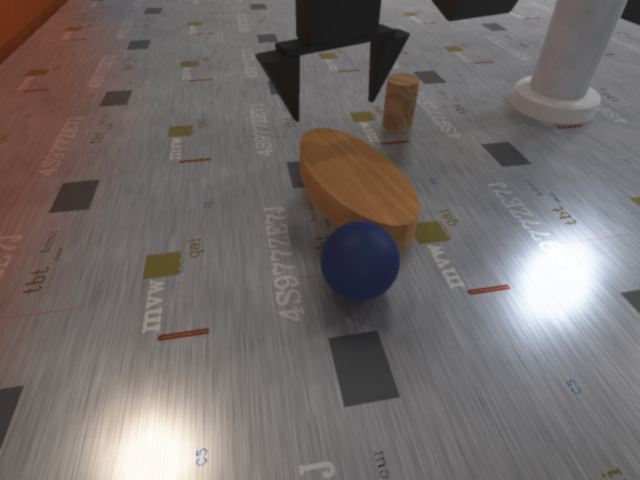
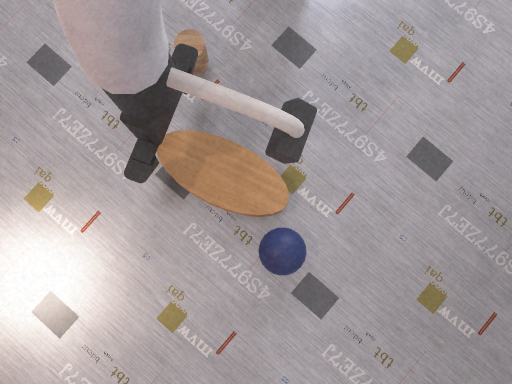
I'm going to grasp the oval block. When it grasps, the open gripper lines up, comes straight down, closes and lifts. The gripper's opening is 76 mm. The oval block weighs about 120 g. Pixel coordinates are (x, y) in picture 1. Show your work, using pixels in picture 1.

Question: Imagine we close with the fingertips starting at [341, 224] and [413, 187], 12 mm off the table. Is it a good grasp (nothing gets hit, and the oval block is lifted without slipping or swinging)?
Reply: Way in: clear.
The fingers overlap it by 12 mm from their tips.
Width at the pads: 61 mm
Once gripped, the pads press on it about 15° from head-on.
Weight: about 120 g
Center of mass: [352, 181], 37 mm horizontally from the middle of where it's gripped
The pads can hold that.
Answer: Yes.
